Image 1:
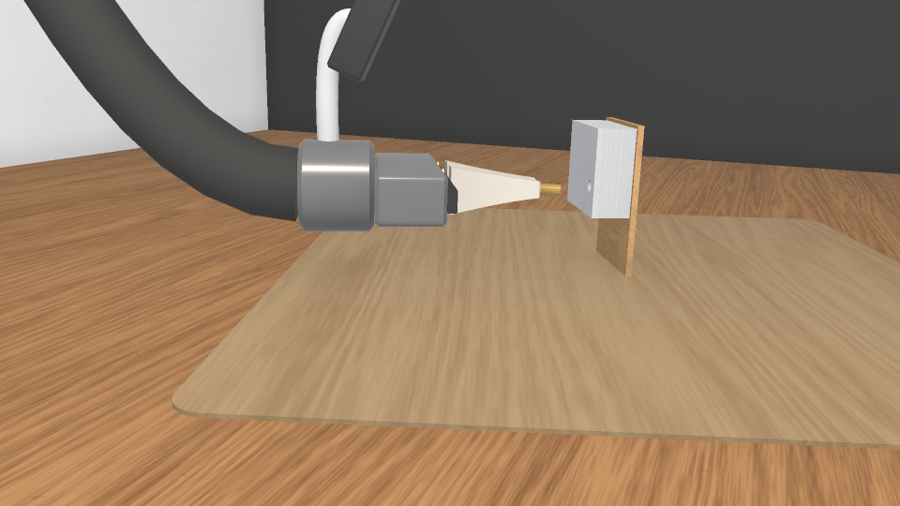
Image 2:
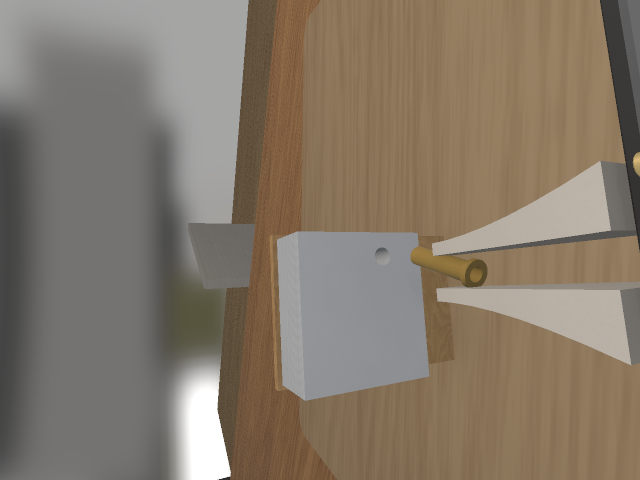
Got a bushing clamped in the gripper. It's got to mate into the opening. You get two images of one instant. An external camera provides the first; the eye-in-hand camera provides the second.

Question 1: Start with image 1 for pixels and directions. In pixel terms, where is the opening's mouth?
x=589, y=185

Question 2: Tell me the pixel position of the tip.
x=560, y=190

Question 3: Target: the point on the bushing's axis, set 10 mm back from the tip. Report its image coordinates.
x=545, y=189

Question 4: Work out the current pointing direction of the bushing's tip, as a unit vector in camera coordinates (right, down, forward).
[0.98, 0.08, -0.17]

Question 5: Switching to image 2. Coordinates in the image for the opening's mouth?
x=382, y=256

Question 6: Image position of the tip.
x=417, y=255

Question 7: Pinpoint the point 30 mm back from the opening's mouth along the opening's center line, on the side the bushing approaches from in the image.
x=430, y=249

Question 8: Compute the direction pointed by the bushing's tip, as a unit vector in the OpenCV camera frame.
[-0.41, -0.17, 0.90]

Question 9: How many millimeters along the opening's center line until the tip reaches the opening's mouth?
19 mm

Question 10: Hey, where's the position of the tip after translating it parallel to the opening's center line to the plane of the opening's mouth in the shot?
x=389, y=259

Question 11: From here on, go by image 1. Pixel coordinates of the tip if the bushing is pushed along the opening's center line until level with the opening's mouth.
x=588, y=190

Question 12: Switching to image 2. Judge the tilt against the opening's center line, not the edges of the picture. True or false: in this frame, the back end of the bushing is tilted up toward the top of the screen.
False

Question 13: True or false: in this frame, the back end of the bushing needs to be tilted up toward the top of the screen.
True

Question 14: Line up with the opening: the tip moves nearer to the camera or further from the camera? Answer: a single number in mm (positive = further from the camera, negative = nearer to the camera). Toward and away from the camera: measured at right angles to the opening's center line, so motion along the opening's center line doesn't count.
-3

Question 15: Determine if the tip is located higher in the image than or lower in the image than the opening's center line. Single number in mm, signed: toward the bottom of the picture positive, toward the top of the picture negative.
+2

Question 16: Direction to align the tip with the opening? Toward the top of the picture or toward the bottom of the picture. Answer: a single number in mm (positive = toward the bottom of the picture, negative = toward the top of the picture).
-2
